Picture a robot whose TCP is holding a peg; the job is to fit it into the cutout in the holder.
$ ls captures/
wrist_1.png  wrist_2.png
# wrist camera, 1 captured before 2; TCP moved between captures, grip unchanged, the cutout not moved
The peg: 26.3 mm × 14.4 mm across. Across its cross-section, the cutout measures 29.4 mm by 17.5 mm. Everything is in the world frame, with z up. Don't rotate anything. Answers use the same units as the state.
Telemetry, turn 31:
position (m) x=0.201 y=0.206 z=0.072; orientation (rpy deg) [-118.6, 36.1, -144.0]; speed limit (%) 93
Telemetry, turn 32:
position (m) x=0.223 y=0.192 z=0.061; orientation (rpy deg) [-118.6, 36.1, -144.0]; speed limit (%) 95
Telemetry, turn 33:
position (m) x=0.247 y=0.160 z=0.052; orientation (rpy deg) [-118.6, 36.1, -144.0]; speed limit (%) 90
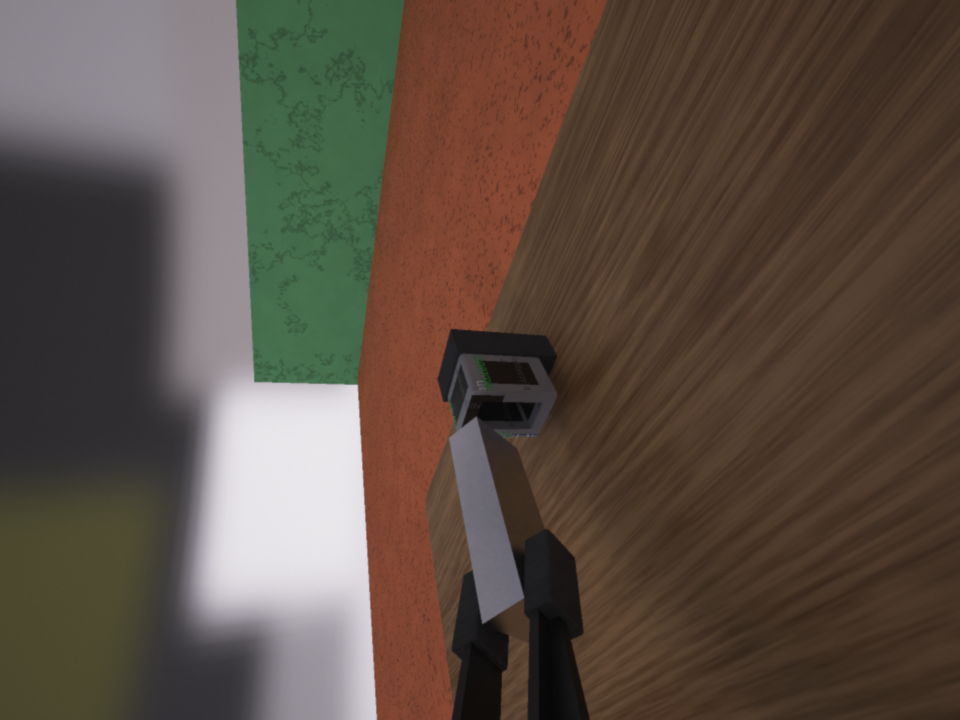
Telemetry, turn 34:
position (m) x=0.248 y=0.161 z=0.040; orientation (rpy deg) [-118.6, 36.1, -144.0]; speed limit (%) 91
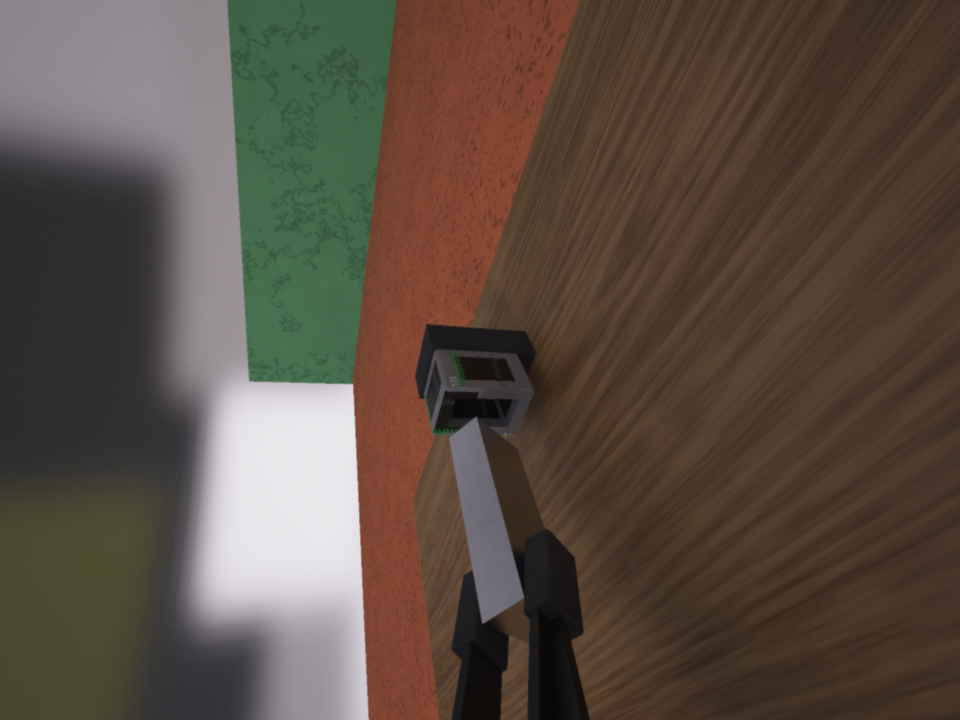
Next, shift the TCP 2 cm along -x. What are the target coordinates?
x=0.228 y=0.161 z=0.040
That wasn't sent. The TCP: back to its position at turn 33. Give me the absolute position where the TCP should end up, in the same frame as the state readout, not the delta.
x=0.247 y=0.160 z=0.052
